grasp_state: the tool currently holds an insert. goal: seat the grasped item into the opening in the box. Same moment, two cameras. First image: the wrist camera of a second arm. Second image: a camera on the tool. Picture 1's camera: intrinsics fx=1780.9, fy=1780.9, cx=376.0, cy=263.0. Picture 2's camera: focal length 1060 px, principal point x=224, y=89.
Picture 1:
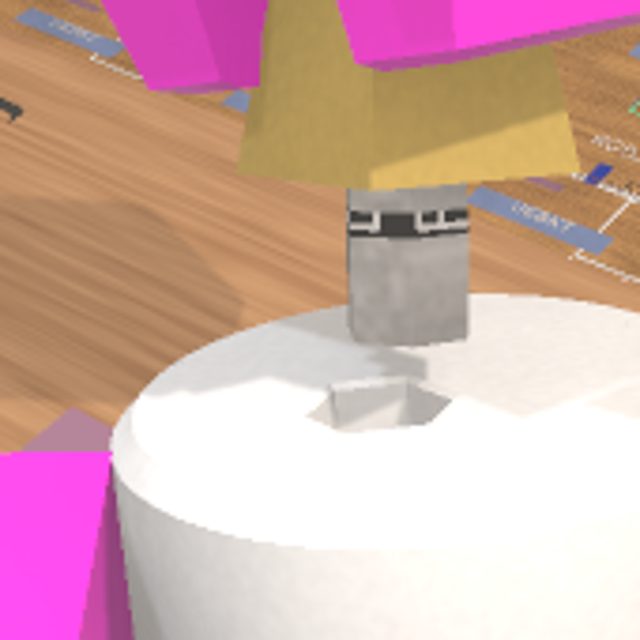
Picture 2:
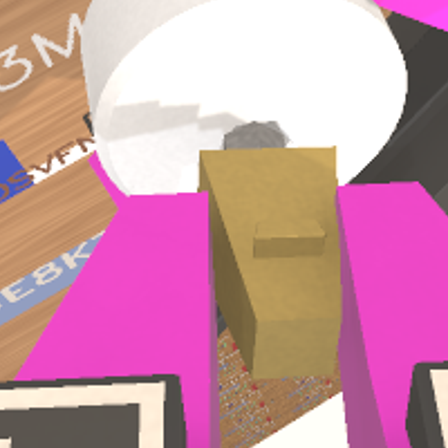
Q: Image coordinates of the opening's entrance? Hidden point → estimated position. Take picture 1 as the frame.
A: x=378, y=402

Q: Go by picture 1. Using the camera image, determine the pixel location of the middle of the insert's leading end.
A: x=407, y=335

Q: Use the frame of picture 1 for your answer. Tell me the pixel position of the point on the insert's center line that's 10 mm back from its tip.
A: x=404, y=161

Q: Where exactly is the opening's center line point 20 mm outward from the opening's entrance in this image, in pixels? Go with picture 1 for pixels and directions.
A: x=349, y=50

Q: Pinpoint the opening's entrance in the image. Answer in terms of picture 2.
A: x=254, y=147

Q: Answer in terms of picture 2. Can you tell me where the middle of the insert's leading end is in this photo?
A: x=251, y=146

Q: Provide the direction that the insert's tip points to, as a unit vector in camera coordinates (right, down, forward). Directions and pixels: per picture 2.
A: [-0.11, -0.57, 0.81]

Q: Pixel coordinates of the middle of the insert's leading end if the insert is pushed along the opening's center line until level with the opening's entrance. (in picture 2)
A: x=246, y=128

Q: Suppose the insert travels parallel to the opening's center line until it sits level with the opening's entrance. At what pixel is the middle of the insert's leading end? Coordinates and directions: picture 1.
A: x=411, y=382

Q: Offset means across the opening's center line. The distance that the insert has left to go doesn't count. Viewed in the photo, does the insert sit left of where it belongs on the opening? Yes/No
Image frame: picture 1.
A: No

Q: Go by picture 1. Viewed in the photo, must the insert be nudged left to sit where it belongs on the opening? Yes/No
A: Yes

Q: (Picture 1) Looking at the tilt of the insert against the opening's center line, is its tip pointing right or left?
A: Left

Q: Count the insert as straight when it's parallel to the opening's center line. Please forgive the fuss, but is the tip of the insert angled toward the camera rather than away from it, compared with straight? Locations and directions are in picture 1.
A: Yes

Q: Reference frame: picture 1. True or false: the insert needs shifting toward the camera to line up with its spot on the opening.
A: True

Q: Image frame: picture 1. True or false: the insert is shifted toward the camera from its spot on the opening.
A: False
